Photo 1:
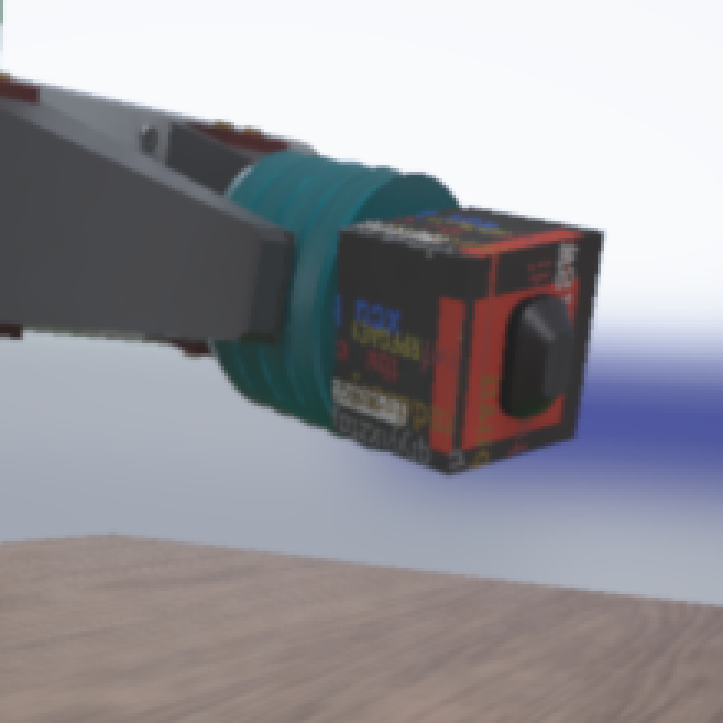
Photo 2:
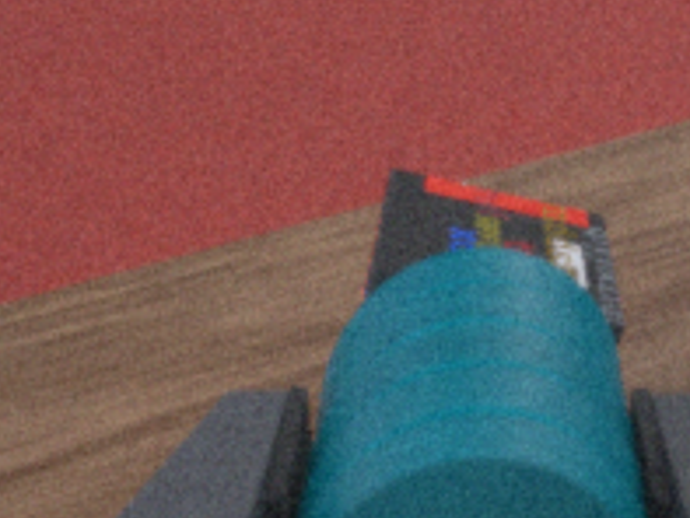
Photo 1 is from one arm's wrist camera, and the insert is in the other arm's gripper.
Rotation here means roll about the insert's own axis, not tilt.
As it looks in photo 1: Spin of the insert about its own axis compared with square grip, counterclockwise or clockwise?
Counterclockwise
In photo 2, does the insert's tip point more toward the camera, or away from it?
Away
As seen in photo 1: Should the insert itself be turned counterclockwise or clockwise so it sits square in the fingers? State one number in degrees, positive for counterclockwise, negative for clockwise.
-13
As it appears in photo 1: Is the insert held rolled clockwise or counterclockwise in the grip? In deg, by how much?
Counterclockwise, 13°
